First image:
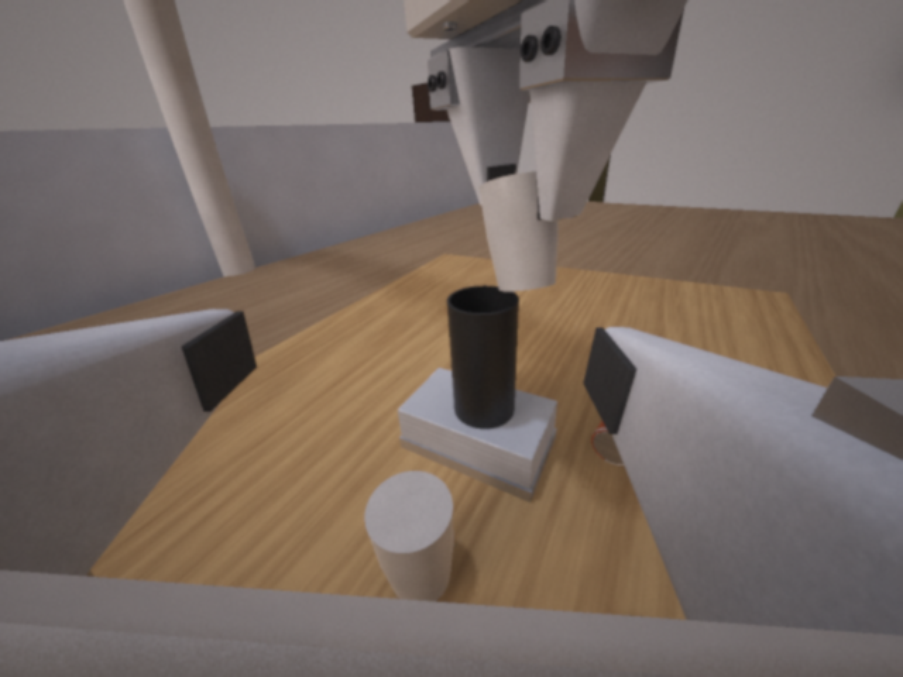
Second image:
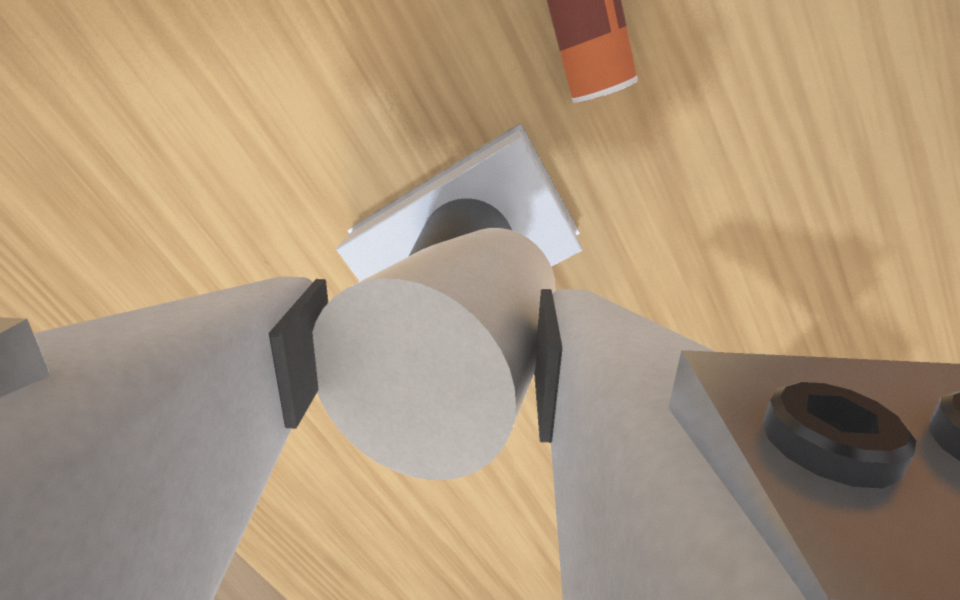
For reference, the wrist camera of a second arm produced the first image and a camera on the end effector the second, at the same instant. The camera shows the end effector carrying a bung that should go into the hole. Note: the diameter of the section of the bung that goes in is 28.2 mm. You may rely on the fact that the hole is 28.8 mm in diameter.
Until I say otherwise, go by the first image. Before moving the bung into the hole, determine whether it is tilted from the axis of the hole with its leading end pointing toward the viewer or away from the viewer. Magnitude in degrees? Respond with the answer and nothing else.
toward, 14.8°

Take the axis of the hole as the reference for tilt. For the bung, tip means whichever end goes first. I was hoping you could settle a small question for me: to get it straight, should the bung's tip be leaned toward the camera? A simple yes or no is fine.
No

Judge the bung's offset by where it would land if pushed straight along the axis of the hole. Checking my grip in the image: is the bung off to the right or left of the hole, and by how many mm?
Right, 18.6 mm

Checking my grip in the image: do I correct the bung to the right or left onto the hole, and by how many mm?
Left, 18.6 mm

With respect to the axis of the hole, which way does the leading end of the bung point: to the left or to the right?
right

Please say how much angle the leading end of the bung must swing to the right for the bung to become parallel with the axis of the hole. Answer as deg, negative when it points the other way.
-7.3

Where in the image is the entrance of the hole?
(482, 298)

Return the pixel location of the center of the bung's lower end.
(527, 285)

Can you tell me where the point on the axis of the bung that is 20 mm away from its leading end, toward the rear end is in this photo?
(522, 237)

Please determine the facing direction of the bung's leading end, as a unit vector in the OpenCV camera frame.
[0.15, 0.96, 0.22]

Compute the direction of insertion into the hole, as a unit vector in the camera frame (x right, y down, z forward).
[0.06, 0.87, 0.48]

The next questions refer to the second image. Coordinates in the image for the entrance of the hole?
(447, 332)

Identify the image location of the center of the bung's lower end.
(498, 284)

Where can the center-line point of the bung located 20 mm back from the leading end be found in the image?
(464, 322)

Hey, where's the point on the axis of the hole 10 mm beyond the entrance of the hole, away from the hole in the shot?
(442, 355)

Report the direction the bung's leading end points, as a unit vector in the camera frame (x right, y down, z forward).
[0.33, -0.35, 0.88]

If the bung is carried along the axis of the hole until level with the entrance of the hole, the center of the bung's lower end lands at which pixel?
(499, 273)

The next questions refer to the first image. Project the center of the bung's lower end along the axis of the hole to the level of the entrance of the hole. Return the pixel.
(526, 298)
